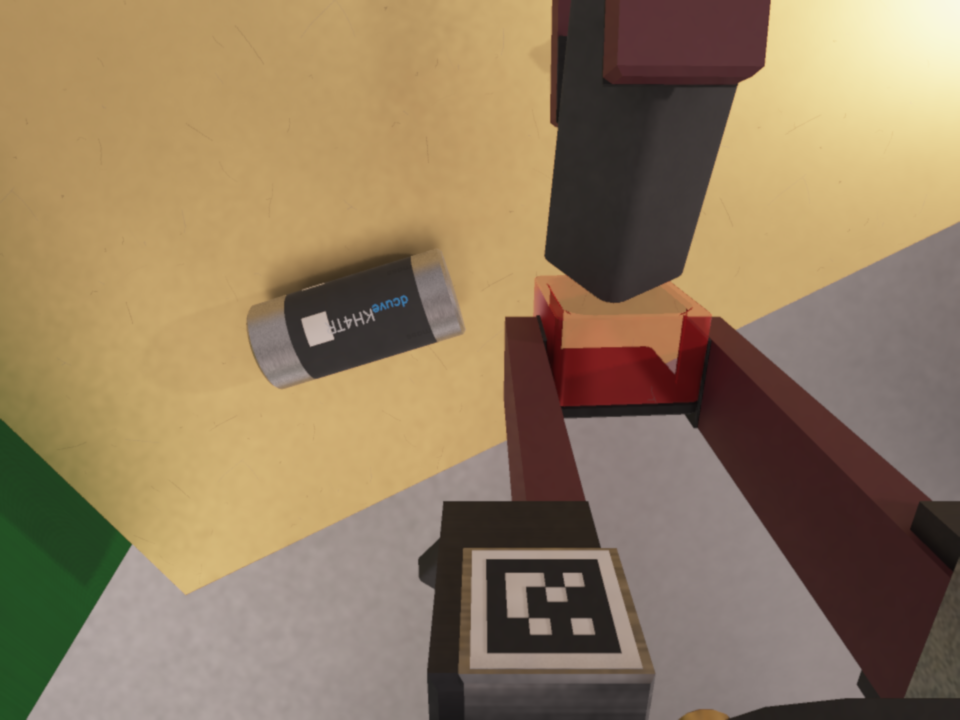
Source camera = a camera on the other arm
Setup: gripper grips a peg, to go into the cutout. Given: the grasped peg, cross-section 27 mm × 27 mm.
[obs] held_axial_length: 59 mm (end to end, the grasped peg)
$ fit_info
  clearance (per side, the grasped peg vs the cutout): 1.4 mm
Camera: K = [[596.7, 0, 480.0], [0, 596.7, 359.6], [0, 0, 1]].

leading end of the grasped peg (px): [612, 262]
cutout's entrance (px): [615, 293]
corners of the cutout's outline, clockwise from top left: [546, 278], [653, 276], [696, 311], [569, 314]
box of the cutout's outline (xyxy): [546, 276, 696, 314]
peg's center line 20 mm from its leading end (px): [627, 188]
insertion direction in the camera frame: [0.00, 0.92, 0.40]
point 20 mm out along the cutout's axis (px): [623, 212]
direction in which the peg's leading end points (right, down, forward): [-0.02, 0.74, 0.67]
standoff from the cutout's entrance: 7.2 mm
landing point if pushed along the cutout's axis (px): [610, 290]
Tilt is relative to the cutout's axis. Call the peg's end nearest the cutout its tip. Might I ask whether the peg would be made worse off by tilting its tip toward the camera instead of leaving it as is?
No
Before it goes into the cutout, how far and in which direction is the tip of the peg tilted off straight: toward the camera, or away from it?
18° away from the camera
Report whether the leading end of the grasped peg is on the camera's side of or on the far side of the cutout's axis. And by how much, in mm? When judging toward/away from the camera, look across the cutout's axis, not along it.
2.4 mm to the far side
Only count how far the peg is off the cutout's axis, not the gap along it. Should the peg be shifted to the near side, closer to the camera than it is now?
Yes
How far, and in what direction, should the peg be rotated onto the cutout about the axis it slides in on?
30 degrees clockwise
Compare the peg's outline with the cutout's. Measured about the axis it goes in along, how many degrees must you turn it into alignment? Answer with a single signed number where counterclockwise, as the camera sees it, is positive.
-30 degrees
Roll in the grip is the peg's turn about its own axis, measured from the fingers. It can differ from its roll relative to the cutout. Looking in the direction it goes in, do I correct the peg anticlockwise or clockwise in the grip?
clockwise
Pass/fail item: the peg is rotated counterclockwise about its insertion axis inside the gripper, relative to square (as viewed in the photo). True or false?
True
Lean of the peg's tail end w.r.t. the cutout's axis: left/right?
right
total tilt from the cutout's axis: 19°
